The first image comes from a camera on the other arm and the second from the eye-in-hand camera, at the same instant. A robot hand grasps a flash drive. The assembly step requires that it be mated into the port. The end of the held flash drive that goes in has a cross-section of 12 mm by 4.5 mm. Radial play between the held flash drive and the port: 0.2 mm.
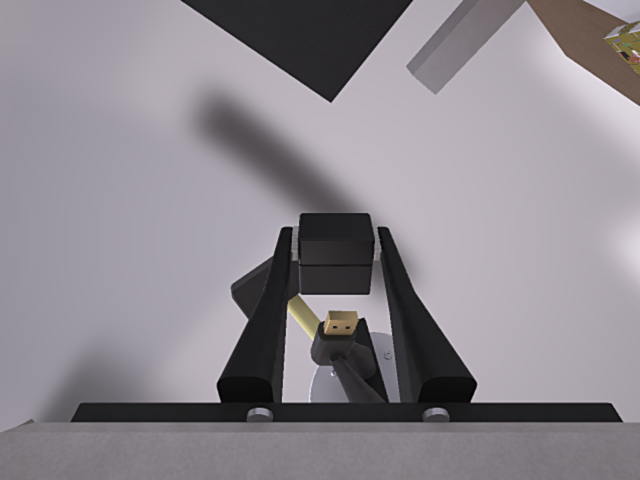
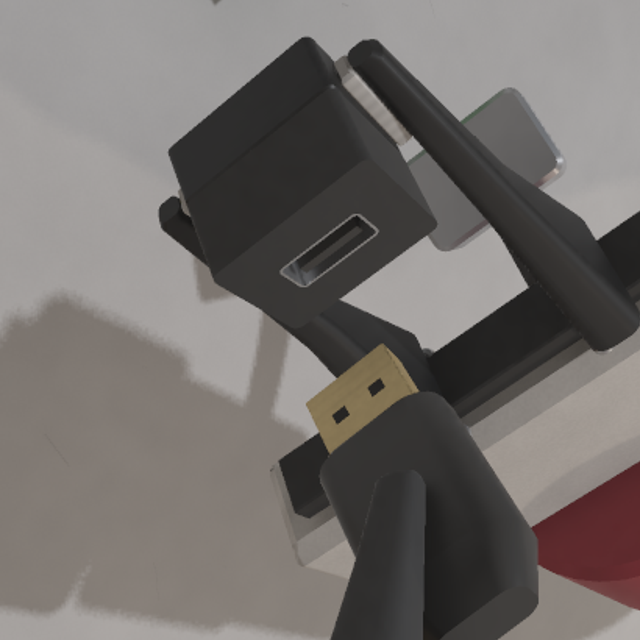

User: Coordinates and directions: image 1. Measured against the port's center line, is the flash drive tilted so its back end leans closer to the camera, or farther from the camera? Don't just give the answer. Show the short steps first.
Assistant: Tip at (343, 315)
30 mm back along its center line: (329, 350)
If it were straight, that would be at (341, 363)
The difference has a component of 10.8 px farther from the camera
At about 1.78 px/mm, that's 10.8 / 1.78 = 6.1 mm
Its back end leans asin(6.1 / 30) = 12° that way, so its tip points closer to the camera
Answer: Farther

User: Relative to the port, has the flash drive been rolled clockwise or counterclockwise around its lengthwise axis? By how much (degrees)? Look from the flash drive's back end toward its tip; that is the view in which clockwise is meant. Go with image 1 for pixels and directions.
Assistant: 6 degrees clockwise

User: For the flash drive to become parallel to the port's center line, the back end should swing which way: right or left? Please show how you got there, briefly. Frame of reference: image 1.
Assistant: Tip at (343, 315)
30 mm back along its center line: (329, 350)
If it were straight, that would be at (341, 363)
The difference has a component of 12.2 px left
At about 2.22 px/mm, that's 12.2 / 2.22 = 5.5 mm
Its back end leans asin(5.5 / 30) = 11° that way, so its tip points right
Answer: Right

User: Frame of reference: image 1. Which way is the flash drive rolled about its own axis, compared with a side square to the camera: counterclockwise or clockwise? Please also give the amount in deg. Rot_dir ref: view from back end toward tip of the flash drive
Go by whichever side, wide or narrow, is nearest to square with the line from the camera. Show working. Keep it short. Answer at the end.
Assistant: Across its tip, its midline runs from (329, 314) to (358, 315)
Square to the camera, that would run from (329, 309) to (357, 320)
So it's rolled about 25° clockwise
Answer: 25 degrees clockwise

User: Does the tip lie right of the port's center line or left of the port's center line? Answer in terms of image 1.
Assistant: Right

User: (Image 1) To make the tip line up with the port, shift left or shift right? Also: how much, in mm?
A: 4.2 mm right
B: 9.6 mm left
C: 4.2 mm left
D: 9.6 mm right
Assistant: C

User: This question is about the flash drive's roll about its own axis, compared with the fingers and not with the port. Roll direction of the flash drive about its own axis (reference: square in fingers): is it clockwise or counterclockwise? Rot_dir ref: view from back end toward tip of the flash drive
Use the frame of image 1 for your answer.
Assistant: Counterclockwise

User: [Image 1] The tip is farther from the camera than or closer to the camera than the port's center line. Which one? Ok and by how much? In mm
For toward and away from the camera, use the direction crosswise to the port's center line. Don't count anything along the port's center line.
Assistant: 0.1 mm closer
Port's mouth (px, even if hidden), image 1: (334, 279)
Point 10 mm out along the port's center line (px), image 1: (333, 298)
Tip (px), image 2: (353, 382)
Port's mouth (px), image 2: (329, 251)
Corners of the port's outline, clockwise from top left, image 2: (280, 271), (356, 214), (377, 231), (304, 286)
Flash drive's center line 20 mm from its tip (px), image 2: (414, 492)
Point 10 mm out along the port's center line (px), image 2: (354, 309)
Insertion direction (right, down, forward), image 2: [-0.39, -0.81, 0.44]
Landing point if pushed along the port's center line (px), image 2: (306, 270)
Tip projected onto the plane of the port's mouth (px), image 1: (345, 279)
